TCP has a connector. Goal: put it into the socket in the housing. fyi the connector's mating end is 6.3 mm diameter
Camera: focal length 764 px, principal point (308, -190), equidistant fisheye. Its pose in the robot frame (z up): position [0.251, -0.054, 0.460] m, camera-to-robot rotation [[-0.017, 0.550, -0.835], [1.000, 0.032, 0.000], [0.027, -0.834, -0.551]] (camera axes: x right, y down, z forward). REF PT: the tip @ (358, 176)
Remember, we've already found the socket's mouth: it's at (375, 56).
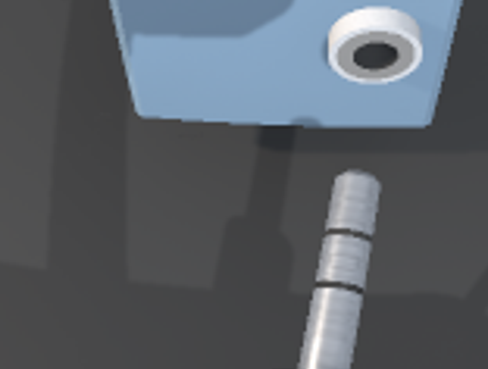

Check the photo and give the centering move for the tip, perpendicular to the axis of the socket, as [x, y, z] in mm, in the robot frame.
[0.0, 2.9, 2.9]

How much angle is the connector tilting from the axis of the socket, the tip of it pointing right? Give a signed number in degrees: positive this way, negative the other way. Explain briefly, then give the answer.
Tip at (358, 176)
20 mm back along its center line: (335, 311)
If it were straight, that would be at (361, 307)
The difference has a component of 27.6 px left
At about 7.9 px/mm, that's 27.6 / 7.9 = 3.5 mm
Its back end leans asin(3.5 / 20) = 10° that way, so its tip points right
Answer: +10

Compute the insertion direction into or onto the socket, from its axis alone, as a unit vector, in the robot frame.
[-1.00, 0.00, 0.00]

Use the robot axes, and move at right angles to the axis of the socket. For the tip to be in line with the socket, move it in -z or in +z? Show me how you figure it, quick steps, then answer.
Move right ≈ 3.2 mm, along [0.00, 0.99, 0.11]
Move away from the camera ≈ -2.6 mm, along [0.00, 0.11, -0.99]
z: 3.2 × 0.11 + -2.6 × -0.99 = 2.9 mm
Answer: +z

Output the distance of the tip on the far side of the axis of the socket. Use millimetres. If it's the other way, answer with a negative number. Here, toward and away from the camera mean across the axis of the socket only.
+2.6

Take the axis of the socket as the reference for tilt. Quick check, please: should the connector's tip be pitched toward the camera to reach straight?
No

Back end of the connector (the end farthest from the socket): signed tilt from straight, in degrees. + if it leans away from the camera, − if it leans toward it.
8°

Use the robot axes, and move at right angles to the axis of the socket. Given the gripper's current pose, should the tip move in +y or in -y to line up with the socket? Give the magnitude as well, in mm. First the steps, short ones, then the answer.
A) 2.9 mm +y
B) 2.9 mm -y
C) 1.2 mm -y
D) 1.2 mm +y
Move right ≈ 3.2 mm, along [0.00, 0.99, 0.11]
Move away from the camera ≈ -2.6 mm, along [0.00, 0.11, -0.99]
y: 3.2 × 0.99 + -2.6 × 0.11 = 2.9 mm
Answer: A

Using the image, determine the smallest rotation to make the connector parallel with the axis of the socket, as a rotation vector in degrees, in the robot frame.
[0, -9, 9]

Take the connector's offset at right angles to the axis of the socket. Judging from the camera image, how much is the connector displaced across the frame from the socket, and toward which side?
3.2 mm toward the left

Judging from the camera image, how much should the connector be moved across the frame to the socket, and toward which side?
3.2 mm toward the right

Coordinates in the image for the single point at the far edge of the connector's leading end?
(359, 181)

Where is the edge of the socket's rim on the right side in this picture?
(398, 54)

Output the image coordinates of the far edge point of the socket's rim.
(376, 69)

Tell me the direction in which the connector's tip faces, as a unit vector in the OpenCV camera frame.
[0.18, -0.66, 0.73]

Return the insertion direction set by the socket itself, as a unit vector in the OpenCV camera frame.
[0.02, -0.55, 0.83]

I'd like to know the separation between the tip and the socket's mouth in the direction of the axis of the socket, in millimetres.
19.8

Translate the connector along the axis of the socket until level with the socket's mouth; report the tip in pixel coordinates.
(355, 67)

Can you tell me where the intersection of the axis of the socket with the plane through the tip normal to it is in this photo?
(381, 166)
